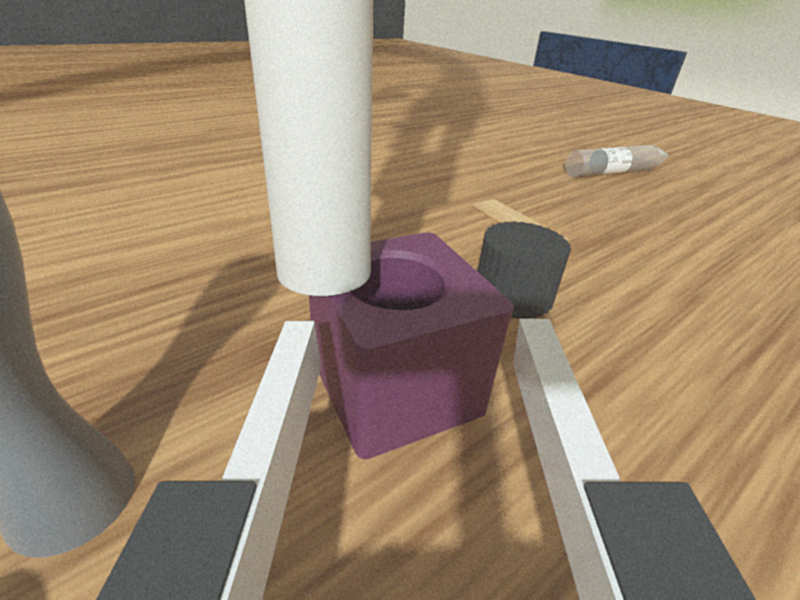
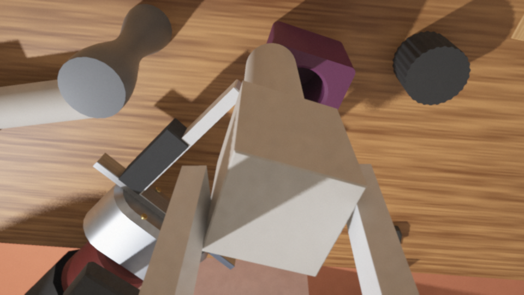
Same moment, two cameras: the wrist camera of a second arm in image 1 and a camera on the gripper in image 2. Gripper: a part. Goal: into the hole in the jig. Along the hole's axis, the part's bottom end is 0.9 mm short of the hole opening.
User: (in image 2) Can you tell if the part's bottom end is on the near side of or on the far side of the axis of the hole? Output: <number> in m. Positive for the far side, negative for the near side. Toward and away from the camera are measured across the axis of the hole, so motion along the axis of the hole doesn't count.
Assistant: -0.0180
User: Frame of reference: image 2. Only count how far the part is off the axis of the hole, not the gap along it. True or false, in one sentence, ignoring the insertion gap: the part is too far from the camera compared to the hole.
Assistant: False, it is not too far from the camera.
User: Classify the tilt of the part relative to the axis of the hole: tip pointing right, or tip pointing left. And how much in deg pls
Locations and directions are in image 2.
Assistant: 1° left
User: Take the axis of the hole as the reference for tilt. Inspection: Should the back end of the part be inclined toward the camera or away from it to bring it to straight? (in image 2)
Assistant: The back end should be inclined 3° away from the camera.
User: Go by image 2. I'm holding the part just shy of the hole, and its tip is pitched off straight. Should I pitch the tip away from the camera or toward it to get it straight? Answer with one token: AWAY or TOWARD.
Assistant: TOWARD
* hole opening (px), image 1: [397, 277]
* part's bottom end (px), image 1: [324, 271]
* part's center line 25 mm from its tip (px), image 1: [320, 197]
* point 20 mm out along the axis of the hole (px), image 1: [400, 222]
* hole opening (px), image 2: [298, 93]
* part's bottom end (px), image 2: [271, 68]
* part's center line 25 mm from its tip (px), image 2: [271, 83]
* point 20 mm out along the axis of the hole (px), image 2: [300, 108]
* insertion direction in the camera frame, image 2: [0.02, -0.55, 0.83]
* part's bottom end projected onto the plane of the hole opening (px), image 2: [271, 67]
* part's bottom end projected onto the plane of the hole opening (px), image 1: [324, 273]
